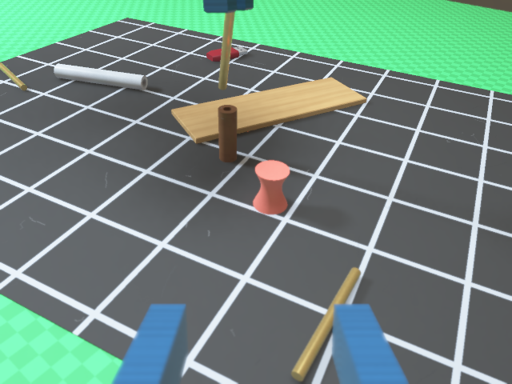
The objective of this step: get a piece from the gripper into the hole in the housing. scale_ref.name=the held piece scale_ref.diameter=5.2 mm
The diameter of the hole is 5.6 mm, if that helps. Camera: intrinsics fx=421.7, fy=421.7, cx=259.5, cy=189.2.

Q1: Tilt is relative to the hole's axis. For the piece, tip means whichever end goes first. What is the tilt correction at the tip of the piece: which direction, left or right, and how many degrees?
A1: Right, 5°
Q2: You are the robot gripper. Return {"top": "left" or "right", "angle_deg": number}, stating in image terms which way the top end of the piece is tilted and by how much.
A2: {"top": "right", "angle_deg": 5}
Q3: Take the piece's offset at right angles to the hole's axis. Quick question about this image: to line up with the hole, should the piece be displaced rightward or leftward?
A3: It should be displaced rightward.
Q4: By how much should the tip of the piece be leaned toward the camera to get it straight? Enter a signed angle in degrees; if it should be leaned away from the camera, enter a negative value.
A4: 21°
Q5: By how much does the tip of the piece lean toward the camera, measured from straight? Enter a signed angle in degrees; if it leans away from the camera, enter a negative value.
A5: -21°
